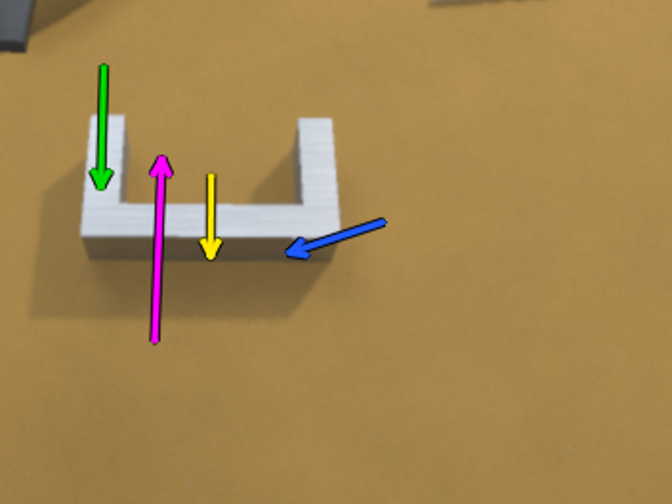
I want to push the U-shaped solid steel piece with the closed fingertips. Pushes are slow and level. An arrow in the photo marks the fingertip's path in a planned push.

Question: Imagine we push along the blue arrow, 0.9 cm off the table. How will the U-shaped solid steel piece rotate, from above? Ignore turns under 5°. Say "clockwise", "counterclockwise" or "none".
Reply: clockwise

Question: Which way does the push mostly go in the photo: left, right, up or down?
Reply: left

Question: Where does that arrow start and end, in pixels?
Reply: From [382, 222] to [289, 252]
